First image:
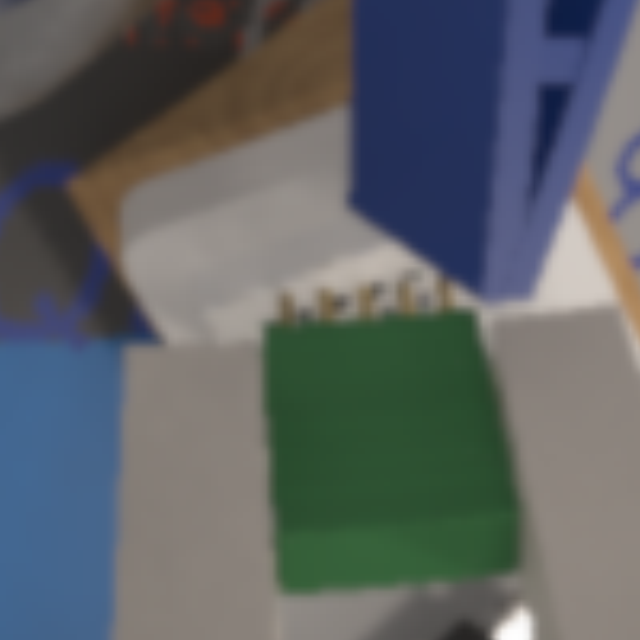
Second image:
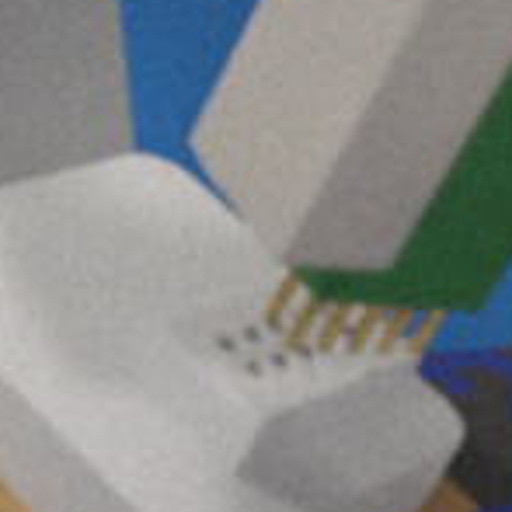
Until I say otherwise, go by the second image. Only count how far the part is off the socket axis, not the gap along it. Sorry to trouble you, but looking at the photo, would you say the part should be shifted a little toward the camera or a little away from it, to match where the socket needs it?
away
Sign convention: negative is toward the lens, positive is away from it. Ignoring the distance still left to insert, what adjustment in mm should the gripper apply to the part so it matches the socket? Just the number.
4.8
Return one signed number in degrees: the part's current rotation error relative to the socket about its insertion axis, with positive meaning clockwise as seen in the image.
19
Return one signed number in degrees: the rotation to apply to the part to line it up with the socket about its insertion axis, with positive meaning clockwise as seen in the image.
-19
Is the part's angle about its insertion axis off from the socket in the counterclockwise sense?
No.
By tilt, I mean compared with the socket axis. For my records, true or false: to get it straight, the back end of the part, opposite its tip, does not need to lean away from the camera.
True
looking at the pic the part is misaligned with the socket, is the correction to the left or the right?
to the left
